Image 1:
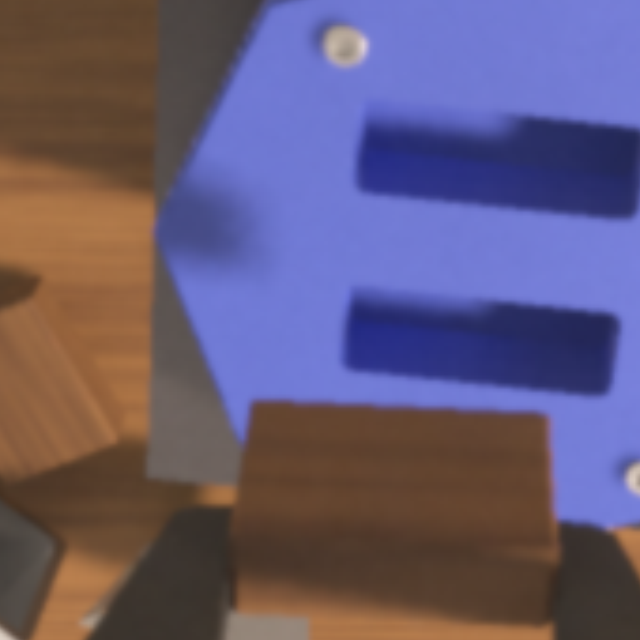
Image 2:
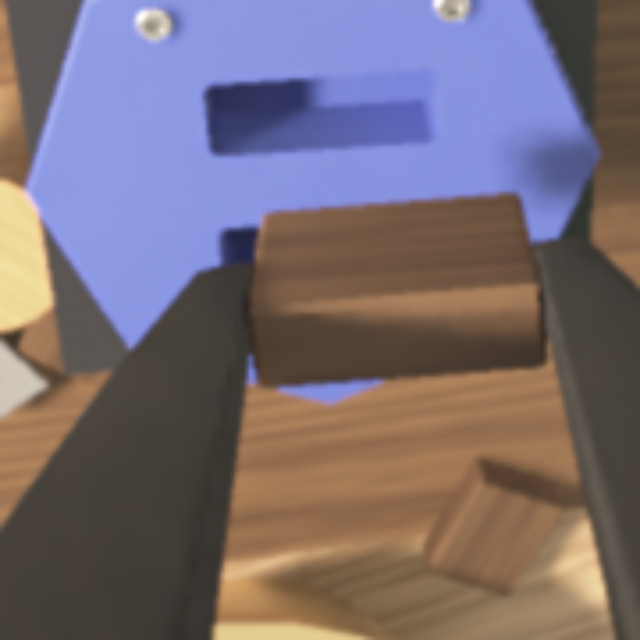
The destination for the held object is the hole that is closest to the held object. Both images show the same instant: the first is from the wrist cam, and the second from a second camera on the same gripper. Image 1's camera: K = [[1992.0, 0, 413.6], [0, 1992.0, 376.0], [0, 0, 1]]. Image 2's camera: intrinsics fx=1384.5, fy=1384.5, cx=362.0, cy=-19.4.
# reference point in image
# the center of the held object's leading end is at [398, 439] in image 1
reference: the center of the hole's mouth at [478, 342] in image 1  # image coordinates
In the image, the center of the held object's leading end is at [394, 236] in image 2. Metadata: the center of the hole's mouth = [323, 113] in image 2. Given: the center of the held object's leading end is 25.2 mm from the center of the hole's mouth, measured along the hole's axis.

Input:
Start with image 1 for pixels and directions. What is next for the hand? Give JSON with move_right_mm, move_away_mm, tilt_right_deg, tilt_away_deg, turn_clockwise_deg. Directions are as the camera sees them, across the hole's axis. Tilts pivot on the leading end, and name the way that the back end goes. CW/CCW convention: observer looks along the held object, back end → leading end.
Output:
{"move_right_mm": 6.9, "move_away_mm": 2.1, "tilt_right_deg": -3, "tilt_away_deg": -6, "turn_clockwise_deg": 2}
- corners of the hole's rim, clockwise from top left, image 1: [344, 283], [623, 313], [610, 399], [337, 370]
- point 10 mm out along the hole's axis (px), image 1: [475, 388]
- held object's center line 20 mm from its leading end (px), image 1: [392, 578]
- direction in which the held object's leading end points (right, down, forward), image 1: [0.02, -0.57, 0.82]
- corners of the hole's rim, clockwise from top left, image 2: [201, 84], [439, 68], [441, 142], [209, 157]
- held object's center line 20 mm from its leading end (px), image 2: [397, 335]
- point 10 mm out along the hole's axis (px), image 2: [325, 153]
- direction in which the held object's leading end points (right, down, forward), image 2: [0.00, -0.29, 0.96]
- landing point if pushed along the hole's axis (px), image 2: [378, 124]
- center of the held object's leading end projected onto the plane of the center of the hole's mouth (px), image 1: [415, 317]
